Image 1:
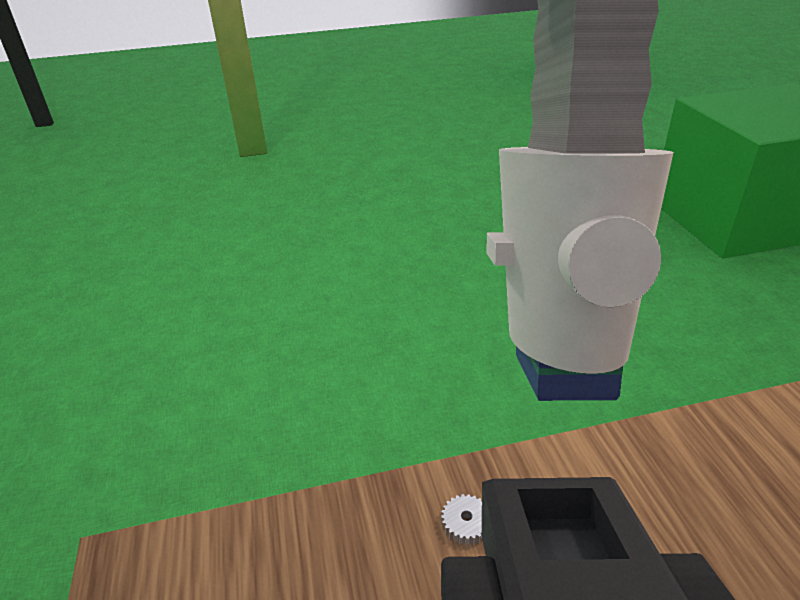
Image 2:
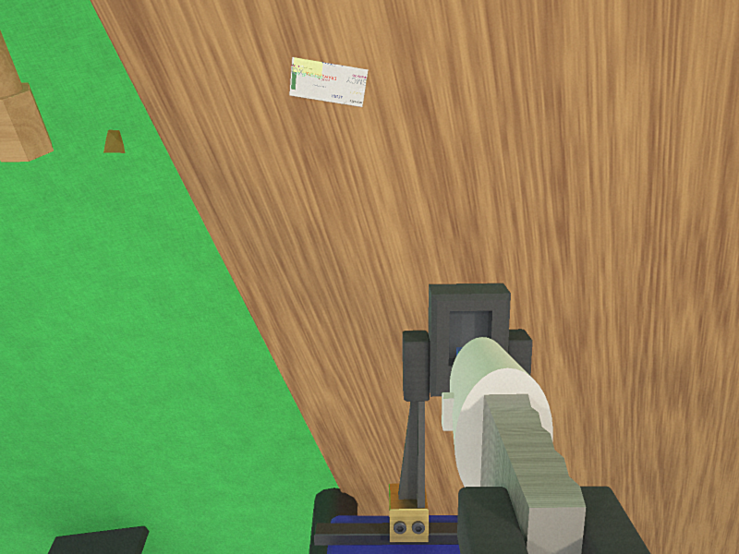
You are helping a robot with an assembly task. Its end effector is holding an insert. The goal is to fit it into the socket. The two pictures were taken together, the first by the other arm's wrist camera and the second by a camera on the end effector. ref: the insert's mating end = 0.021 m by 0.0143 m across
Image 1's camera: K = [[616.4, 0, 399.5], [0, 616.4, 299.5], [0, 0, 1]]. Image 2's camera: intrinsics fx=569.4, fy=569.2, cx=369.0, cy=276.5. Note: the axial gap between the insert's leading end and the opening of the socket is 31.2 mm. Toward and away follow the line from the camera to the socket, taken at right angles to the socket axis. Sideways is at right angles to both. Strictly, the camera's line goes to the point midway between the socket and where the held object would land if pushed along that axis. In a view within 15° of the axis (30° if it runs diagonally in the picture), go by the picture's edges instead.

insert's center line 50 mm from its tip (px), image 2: (510, 459)
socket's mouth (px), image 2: (470, 338)
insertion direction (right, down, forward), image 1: [0.02, 0.96, 0.27]
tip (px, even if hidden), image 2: (476, 374)
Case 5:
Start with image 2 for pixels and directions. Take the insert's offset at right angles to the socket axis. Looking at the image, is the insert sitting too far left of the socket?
Yes
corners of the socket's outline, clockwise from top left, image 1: (517, 488), (592, 487), (630, 558), (539, 560)
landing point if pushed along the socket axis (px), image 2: (463, 339)
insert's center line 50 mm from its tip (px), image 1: (582, 101)
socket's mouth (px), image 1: (568, 520)
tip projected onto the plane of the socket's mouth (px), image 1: (555, 521)
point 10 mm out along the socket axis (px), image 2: (474, 349)
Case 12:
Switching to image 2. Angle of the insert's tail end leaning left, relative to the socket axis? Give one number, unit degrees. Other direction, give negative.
-1
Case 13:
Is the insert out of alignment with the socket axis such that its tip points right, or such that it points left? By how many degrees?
left, 1°
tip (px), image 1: (562, 378)
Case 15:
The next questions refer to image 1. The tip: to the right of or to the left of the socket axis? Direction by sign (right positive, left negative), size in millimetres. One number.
-2.6
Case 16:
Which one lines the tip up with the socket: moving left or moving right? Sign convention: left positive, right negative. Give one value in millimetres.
-2.6
